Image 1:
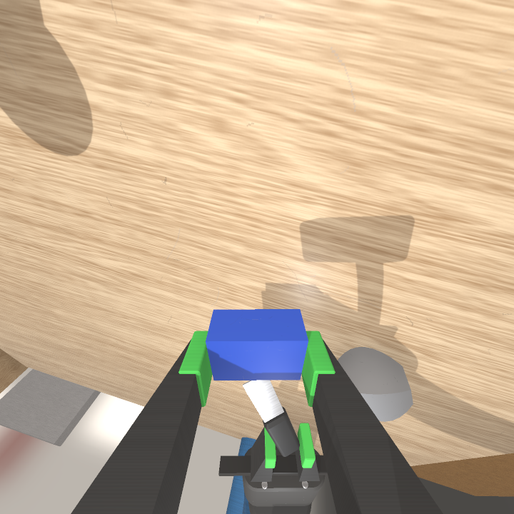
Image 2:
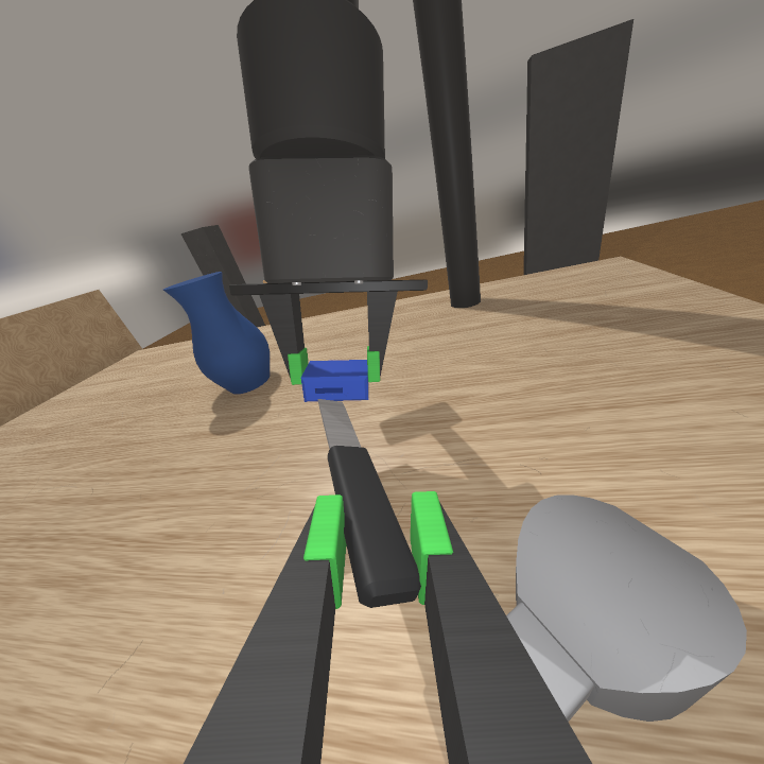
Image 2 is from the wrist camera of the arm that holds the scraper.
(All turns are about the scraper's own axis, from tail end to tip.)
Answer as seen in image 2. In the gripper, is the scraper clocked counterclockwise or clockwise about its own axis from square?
Clockwise
